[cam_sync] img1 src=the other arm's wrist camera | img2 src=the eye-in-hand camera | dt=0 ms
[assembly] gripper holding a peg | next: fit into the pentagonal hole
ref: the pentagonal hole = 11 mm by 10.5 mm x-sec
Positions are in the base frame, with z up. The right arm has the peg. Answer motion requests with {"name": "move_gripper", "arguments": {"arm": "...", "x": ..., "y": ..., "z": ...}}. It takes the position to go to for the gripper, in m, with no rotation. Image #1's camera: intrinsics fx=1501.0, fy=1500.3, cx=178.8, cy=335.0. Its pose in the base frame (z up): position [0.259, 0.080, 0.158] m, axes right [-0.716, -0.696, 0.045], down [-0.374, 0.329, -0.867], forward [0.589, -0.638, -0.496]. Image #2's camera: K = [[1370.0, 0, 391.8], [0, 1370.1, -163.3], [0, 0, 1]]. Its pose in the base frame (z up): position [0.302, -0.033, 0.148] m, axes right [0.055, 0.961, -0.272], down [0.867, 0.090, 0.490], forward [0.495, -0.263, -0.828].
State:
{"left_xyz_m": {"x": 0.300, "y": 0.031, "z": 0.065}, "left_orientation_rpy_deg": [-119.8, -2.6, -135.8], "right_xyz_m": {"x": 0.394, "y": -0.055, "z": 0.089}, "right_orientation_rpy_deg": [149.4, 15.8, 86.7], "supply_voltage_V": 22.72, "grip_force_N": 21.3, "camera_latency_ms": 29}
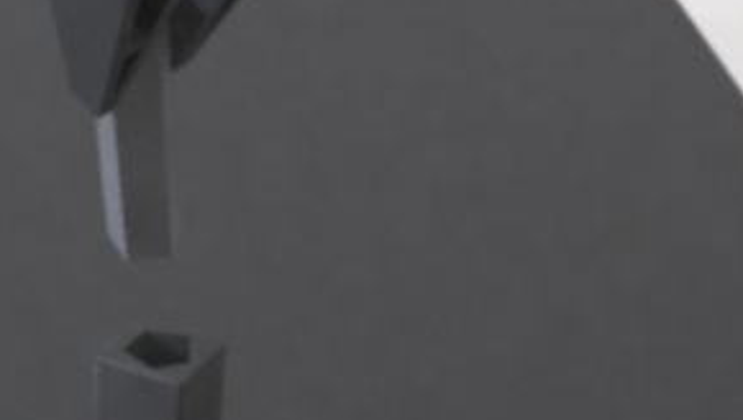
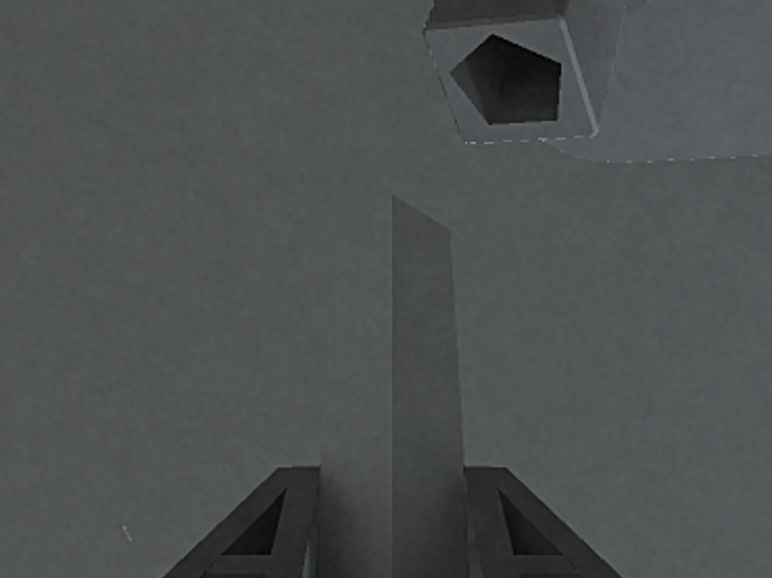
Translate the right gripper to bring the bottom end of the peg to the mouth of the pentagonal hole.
{"name": "move_gripper", "arguments": {"arm": "right", "x": 0.381, "y": -0.046, "z": 0.079}}

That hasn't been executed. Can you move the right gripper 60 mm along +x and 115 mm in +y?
{"name": "move_gripper", "arguments": {"arm": "right", "x": 0.454, "y": 0.060, "z": 0.089}}
